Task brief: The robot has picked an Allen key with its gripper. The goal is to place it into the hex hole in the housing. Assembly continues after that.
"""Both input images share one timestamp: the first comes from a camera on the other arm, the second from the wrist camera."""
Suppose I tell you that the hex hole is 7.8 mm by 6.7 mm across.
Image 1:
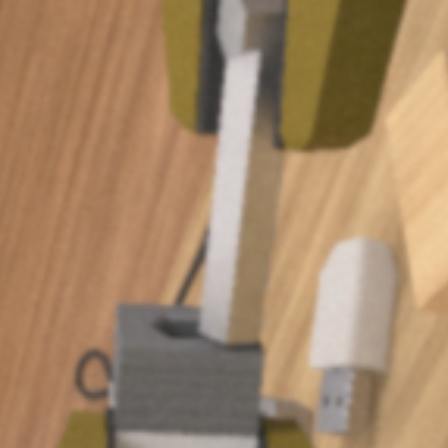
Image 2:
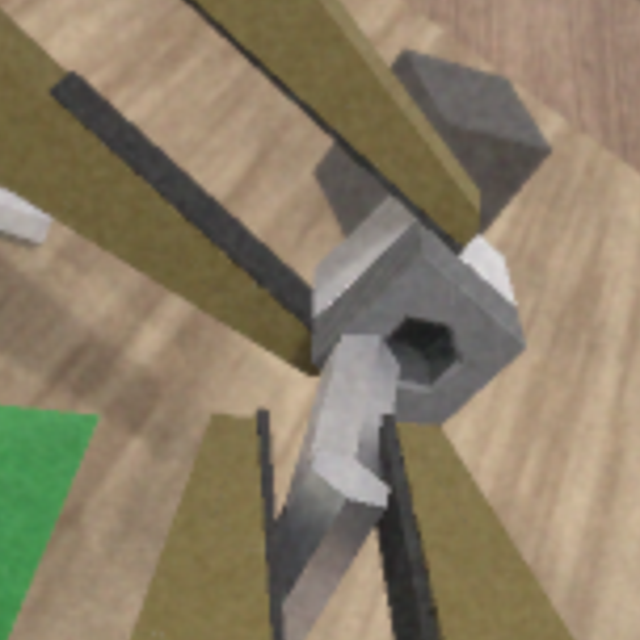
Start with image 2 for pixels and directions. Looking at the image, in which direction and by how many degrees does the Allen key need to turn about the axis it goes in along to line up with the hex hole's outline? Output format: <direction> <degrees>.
clockwise 15

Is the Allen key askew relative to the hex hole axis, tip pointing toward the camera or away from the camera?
away
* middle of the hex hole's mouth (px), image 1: [188, 326]
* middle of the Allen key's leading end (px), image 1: [230, 332]
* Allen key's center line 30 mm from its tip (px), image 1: [262, 62]
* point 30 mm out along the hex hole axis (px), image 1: [209, 55]
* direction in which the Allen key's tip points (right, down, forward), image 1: [-0.08, 0.89, 0.45]
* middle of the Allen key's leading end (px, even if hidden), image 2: [362, 364]
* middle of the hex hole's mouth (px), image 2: [419, 354]
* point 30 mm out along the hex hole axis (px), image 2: [438, 512]
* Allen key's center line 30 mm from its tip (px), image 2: [333, 494]
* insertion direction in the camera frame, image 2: [0.01, -0.36, 0.93]
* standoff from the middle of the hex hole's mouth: 0.9 mm
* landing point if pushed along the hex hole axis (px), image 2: [362, 360]
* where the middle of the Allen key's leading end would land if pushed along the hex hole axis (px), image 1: [230, 340]
